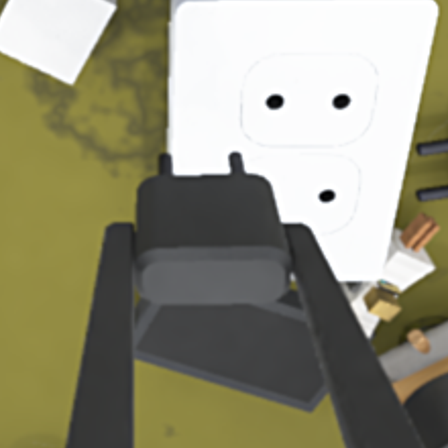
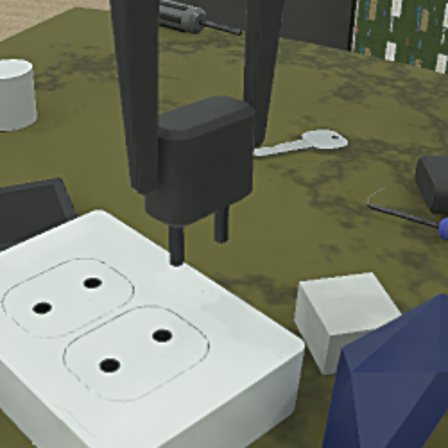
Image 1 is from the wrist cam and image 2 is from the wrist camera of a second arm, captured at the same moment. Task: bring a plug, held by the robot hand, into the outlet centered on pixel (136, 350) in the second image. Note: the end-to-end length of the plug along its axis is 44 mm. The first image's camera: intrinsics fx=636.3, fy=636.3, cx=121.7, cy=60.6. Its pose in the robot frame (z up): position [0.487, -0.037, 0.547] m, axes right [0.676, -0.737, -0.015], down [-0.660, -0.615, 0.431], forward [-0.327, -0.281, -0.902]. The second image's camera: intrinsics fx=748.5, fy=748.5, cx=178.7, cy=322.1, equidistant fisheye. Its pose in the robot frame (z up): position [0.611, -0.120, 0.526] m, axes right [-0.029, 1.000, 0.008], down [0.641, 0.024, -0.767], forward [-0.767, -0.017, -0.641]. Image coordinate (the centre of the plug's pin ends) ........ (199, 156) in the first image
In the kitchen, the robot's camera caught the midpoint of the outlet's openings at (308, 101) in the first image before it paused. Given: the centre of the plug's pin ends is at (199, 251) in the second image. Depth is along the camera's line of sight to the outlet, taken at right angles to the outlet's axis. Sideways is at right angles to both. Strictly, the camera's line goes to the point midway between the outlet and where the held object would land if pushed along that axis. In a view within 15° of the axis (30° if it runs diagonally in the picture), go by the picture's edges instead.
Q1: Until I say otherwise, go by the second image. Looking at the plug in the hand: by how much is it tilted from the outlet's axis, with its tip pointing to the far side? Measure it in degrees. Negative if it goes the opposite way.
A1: -3.5
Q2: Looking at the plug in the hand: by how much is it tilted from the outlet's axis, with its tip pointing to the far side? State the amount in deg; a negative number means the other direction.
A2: -3.5
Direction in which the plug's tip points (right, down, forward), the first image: [0.04, -0.48, 0.88]
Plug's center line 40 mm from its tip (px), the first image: (211, 267)
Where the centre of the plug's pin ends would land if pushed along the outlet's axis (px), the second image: (198, 289)
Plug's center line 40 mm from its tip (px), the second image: (200, 126)
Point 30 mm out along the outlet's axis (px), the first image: (338, 161)
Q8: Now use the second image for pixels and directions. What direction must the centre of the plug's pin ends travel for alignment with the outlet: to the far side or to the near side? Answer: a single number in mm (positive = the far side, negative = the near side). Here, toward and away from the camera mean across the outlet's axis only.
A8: -28.0
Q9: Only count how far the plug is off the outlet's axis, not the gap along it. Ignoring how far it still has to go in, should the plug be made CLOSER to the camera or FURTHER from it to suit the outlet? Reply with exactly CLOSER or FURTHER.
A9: CLOSER
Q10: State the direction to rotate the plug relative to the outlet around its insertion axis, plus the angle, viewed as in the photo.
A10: clockwise, 3.0°
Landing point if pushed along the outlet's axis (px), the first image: (195, 129)
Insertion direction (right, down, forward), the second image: [-0.01, 0.77, 0.64]
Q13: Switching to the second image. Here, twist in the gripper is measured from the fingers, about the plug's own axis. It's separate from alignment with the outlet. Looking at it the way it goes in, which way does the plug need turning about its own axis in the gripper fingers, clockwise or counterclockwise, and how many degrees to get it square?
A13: 3.1° clockwise
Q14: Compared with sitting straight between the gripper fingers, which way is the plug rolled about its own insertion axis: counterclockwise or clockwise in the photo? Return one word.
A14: counterclockwise
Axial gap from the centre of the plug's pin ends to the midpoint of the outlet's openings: 14.1 mm
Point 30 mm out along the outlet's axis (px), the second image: (133, 262)
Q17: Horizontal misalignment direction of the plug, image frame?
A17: right
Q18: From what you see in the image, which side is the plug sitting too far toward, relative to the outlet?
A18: The right
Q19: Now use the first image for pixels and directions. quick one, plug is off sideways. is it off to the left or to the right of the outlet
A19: to the left
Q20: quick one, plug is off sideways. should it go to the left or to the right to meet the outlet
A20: to the right
